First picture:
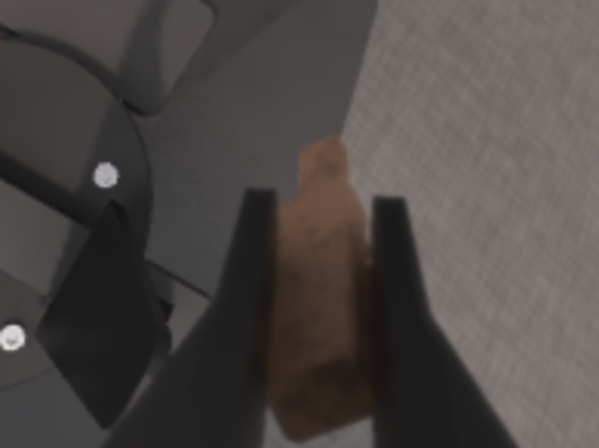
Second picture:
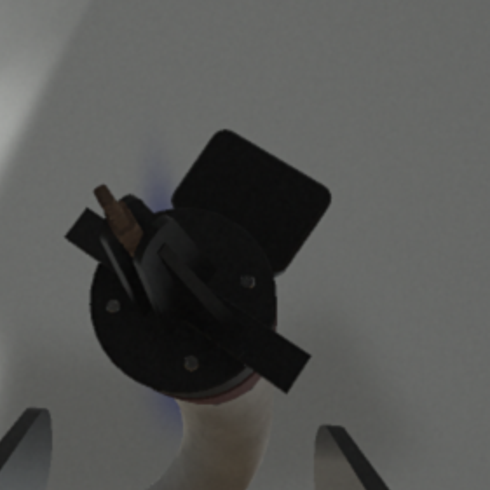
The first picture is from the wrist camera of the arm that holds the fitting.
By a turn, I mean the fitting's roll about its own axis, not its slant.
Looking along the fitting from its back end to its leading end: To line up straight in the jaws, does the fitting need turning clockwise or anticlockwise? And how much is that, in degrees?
Clockwise, 26.6°

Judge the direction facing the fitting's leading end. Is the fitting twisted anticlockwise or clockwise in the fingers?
Clockwise

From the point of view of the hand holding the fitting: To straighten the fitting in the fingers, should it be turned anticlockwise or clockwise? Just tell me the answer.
Clockwise

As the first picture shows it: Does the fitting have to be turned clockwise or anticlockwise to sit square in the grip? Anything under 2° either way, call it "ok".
Clockwise
